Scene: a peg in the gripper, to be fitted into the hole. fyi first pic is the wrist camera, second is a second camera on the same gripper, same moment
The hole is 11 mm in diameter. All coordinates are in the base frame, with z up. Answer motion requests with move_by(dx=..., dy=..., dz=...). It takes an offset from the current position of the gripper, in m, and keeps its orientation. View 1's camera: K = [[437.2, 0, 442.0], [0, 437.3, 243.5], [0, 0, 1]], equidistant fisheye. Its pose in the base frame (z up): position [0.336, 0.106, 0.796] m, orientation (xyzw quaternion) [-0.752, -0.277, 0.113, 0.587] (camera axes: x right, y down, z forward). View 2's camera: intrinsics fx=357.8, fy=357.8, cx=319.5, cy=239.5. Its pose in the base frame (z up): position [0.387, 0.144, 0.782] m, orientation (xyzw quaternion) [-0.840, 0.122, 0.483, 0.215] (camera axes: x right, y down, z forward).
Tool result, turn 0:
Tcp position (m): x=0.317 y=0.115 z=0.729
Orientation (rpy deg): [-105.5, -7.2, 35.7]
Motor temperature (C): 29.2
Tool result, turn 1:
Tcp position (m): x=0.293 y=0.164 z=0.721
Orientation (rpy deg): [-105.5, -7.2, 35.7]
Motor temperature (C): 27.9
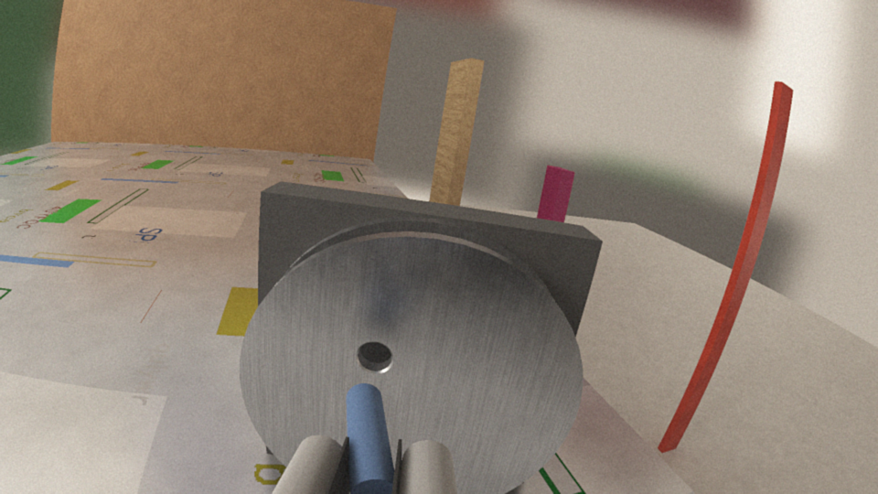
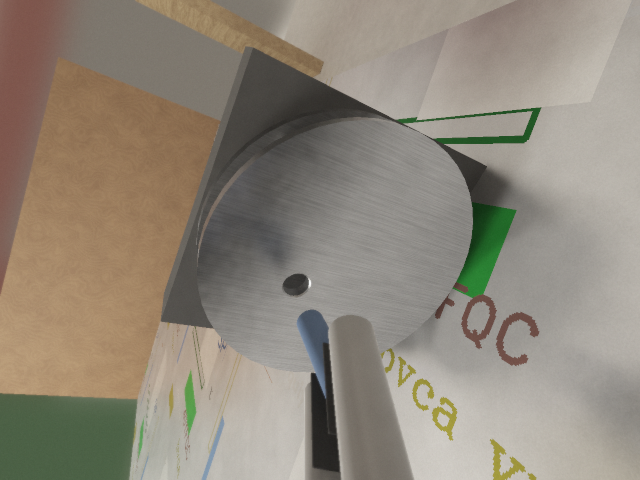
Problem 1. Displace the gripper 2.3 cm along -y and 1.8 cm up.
move_by(dx=0.000, dy=-0.023, dz=0.018)
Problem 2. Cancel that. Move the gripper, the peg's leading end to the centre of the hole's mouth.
move_by(dx=-0.012, dy=0.018, dz=0.000)
